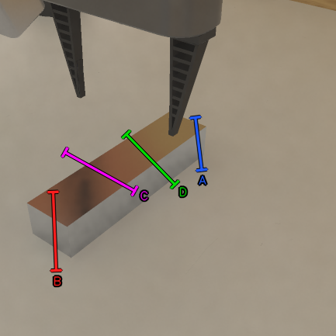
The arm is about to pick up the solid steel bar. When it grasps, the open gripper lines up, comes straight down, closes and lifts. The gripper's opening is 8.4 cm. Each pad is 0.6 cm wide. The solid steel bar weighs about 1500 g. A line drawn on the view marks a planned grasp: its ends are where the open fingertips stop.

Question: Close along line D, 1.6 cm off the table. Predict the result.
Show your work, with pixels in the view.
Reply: Open fingertips: (126, 134) and (174, 184)
Way in: clear.
The fingers overlap it by 1.3 cm from their tips.
Width at the pads: 4.5 cm
Once gripped, the pads press on it about 20° from head-on.
Weight: about 1500 g
Center of mass: (126, 175), 3.0 cm horizontally from the middle of where it's gripped
That's more twist than the pads can resist.
Answer: It swings in the fingers, since they grip too far from its center of mass.
